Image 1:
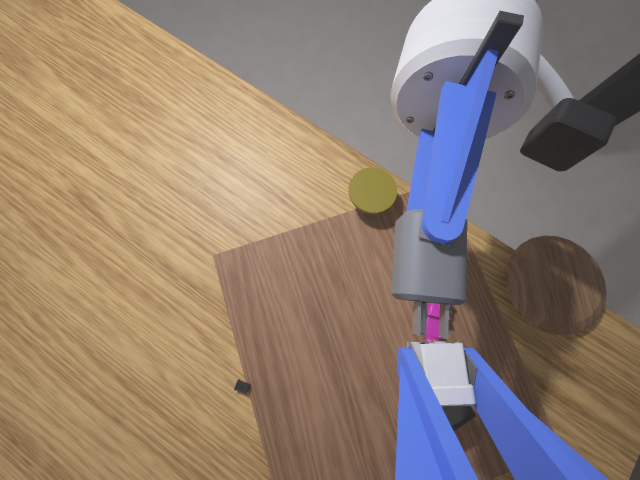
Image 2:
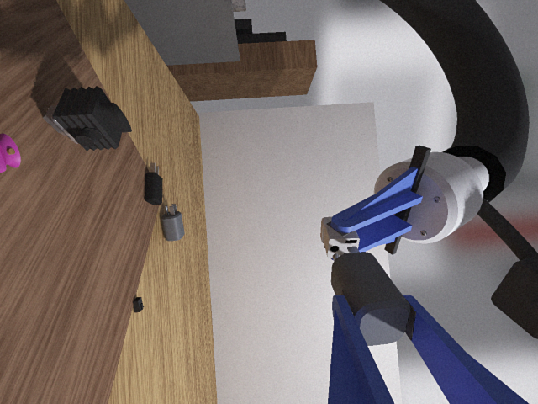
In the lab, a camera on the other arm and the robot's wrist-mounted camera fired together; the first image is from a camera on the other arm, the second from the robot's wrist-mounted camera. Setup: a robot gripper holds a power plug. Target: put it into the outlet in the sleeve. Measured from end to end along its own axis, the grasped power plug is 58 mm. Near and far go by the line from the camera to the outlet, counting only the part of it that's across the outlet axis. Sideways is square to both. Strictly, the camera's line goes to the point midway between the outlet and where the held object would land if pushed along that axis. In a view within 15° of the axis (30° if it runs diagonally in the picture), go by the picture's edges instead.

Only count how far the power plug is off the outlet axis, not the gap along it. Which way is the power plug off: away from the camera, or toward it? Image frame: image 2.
away
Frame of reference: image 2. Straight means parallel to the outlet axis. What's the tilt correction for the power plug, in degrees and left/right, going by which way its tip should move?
8° right
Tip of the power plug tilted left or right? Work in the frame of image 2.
Left
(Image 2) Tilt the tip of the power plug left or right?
Right
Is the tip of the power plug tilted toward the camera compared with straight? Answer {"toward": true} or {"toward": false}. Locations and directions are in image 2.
{"toward": false}
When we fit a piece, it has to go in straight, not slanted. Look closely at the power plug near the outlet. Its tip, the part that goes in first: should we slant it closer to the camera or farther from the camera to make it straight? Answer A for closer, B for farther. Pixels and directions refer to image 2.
A
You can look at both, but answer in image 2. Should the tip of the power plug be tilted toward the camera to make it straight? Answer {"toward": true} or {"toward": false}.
{"toward": true}
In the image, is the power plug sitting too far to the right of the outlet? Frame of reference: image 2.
No
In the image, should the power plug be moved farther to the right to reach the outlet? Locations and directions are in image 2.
Yes
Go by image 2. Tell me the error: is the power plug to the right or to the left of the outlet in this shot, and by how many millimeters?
To the left, 1 millimeter
